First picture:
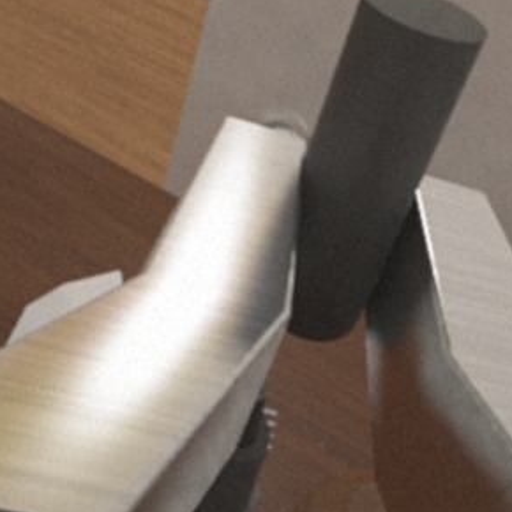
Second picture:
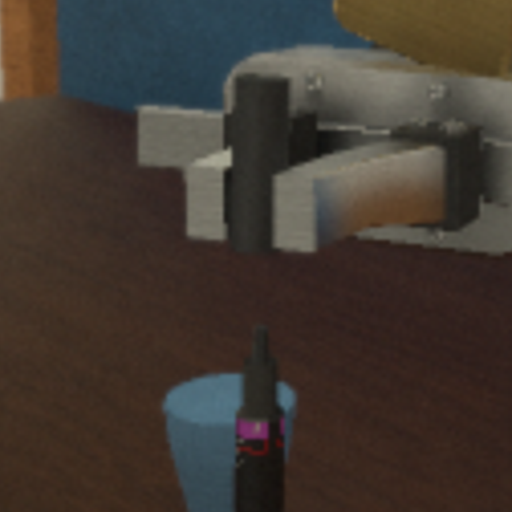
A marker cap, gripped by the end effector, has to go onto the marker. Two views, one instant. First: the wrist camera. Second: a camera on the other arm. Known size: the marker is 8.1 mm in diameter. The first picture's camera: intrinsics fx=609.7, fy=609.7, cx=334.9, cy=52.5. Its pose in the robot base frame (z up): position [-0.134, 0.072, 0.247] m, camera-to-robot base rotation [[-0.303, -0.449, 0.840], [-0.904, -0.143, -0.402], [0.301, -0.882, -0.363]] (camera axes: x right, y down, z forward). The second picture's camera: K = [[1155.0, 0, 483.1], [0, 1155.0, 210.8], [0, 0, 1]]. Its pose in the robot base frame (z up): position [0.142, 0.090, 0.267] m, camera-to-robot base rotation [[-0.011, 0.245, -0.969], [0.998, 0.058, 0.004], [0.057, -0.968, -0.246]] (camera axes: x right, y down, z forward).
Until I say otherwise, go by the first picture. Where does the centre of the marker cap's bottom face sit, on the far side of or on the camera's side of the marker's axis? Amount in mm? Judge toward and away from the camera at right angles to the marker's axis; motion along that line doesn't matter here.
Camera's side, 0.6 mm

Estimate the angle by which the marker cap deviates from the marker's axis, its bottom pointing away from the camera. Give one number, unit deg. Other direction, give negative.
2

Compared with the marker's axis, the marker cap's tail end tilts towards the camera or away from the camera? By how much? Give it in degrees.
Towards, 2°

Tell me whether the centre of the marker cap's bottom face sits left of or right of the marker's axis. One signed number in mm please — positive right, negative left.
1.8

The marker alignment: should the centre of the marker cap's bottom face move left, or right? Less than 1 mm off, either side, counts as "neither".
Left
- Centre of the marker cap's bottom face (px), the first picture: (310, 298)
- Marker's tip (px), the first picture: (257, 391)
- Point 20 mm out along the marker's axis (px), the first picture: (304, 267)
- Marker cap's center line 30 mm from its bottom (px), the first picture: (403, 65)
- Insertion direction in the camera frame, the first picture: [-0.30, 0.88, 0.36]
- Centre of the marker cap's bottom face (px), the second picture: (257, 247)
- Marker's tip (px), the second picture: (261, 326)
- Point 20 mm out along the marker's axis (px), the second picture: (261, 235)
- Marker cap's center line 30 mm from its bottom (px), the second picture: (261, 104)
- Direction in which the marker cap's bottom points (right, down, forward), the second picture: [-0.07, 0.97, 0.21]
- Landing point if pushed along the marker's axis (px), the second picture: (256, 324)
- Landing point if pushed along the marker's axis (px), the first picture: (270, 401)
